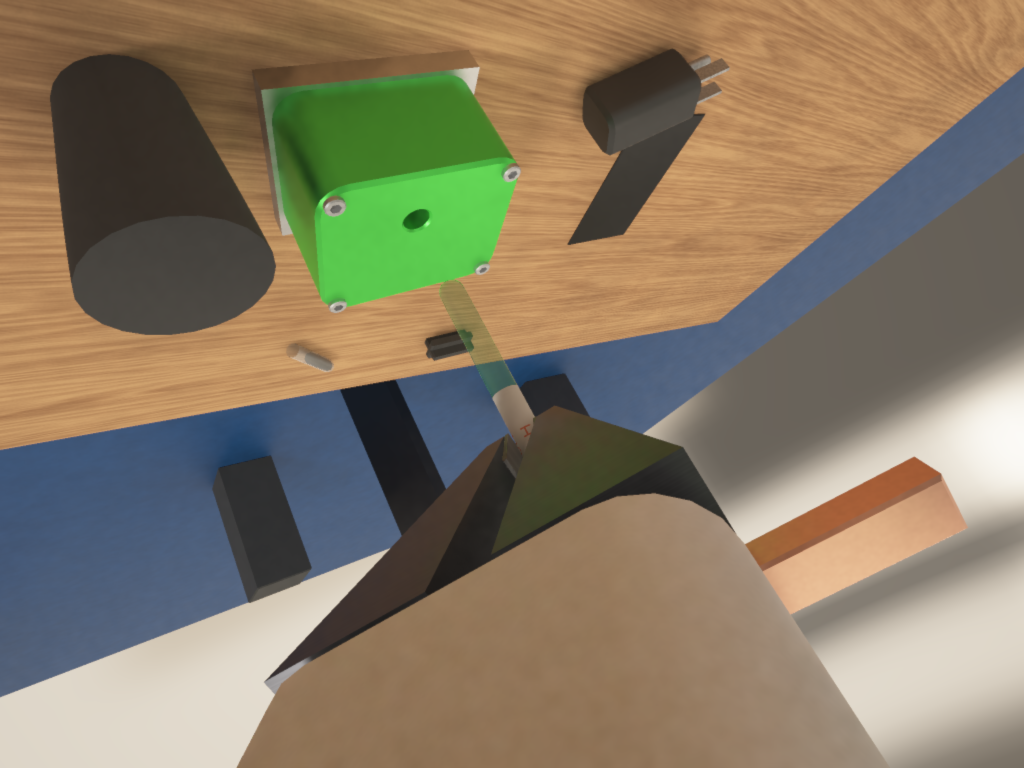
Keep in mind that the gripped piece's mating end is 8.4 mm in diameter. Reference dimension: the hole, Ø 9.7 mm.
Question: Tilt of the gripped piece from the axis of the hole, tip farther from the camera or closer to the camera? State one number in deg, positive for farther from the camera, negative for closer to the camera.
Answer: 0.0

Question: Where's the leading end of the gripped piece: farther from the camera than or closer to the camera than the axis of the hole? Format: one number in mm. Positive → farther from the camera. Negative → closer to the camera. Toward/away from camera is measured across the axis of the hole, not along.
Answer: -3

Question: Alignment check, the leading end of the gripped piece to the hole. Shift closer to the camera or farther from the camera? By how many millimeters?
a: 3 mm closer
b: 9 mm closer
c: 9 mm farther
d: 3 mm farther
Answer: d

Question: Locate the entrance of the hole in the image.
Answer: [417, 220]

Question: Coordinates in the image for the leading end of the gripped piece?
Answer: [447, 282]

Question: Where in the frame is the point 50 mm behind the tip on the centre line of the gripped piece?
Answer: [517, 415]

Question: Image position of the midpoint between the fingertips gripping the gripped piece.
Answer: [532, 442]

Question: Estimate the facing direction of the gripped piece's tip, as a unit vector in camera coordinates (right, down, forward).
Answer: [-0.45, -0.83, 0.32]

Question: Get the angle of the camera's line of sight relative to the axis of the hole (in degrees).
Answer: 53.6 degrees

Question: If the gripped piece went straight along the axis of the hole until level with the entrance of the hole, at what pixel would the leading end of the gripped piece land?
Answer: [412, 216]
